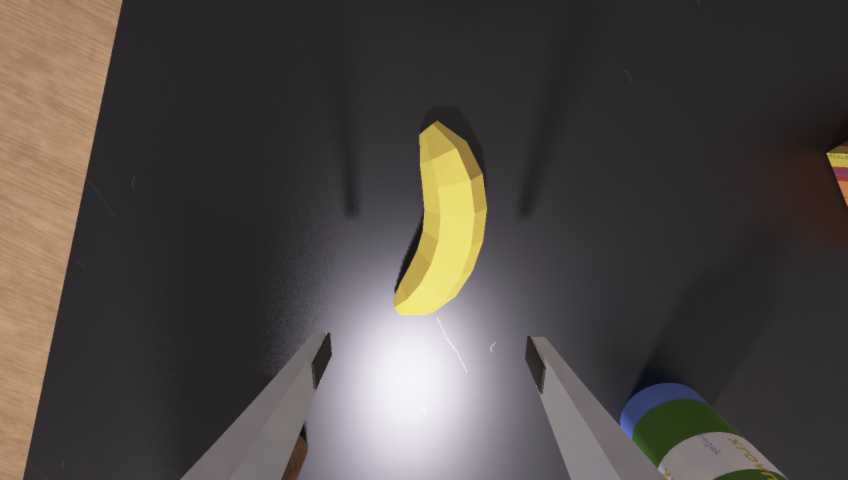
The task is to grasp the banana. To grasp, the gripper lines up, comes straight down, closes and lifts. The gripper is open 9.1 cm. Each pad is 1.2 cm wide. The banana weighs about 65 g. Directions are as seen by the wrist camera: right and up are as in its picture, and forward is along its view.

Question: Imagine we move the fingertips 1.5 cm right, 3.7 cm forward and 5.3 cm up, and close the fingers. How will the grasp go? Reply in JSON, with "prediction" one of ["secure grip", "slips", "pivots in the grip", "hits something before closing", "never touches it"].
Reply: {"prediction": "secure grip"}

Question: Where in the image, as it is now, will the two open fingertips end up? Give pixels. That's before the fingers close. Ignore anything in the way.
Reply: (374, 231) and (532, 233)

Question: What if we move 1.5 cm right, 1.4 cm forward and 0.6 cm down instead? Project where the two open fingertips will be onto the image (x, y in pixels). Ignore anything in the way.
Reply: (367, 348) and (547, 351)

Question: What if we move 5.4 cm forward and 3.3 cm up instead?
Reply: (354, 264) and (500, 266)

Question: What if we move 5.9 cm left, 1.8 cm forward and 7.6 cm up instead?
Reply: (227, 187) and (401, 189)

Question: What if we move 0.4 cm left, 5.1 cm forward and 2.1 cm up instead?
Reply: (346, 284) and (494, 286)

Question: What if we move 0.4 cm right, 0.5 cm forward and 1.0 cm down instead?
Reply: (342, 361) and (531, 365)

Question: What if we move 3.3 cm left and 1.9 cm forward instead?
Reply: (277, 332) and (451, 335)

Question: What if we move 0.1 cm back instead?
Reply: (330, 344) and (526, 348)

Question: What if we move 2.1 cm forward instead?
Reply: (342, 331) and (513, 334)
